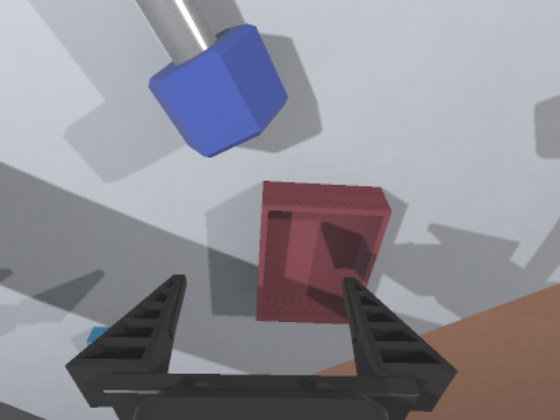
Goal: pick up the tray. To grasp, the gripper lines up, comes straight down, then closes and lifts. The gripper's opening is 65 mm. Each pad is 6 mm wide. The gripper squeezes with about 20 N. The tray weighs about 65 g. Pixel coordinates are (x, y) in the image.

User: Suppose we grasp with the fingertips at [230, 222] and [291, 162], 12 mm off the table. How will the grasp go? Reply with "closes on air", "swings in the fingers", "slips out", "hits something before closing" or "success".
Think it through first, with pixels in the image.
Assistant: Way in: clear.
The fingers overlap it by 18 mm from their tips.
They meet a corner or a slope.
That's too steep for friction to hold.
Answer: slips out
